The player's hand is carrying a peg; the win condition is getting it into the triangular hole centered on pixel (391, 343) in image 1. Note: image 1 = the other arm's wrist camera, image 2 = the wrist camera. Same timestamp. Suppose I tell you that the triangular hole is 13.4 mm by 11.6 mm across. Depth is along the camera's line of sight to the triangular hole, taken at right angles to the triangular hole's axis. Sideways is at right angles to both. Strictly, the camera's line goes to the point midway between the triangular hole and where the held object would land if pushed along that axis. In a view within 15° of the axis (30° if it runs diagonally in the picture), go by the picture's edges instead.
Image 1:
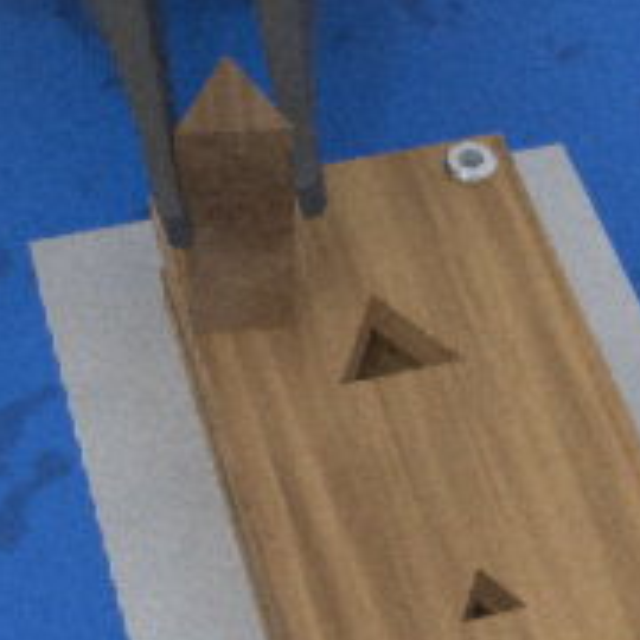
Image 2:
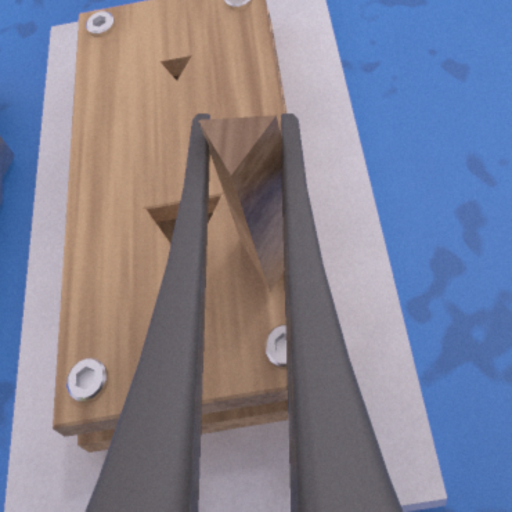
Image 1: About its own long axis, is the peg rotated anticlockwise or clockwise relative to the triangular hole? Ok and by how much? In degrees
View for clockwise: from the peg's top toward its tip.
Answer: Clockwise, 9 deg
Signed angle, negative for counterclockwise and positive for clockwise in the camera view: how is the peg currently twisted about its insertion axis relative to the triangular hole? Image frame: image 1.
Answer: 9°
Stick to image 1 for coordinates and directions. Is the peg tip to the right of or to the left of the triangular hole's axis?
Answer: Left
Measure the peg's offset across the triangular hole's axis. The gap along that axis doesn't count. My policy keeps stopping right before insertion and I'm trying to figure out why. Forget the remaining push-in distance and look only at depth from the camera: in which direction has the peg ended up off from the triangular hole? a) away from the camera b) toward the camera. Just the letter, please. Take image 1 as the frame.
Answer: a
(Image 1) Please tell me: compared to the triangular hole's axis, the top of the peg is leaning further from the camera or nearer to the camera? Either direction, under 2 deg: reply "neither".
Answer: Nearer
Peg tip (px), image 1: (241, 306)
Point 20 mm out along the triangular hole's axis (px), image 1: (392, 203)
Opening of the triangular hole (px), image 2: (184, 222)
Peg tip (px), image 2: (271, 255)
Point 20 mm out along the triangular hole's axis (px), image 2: (154, 163)
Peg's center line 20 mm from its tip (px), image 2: (249, 183)
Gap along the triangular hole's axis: 0.6 mm
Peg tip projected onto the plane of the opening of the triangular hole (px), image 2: (272, 257)
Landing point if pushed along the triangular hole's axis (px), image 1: (241, 310)
